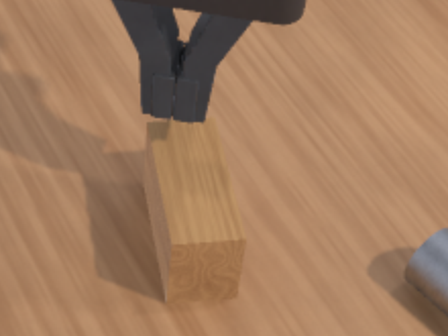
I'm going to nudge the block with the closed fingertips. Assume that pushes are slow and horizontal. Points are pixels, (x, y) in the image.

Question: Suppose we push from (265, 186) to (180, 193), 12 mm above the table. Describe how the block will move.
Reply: It slides, and turns counterclockwise by about 45° (seen from above).

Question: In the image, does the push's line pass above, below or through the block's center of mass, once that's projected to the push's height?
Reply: Above it

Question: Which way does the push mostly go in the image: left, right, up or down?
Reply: left
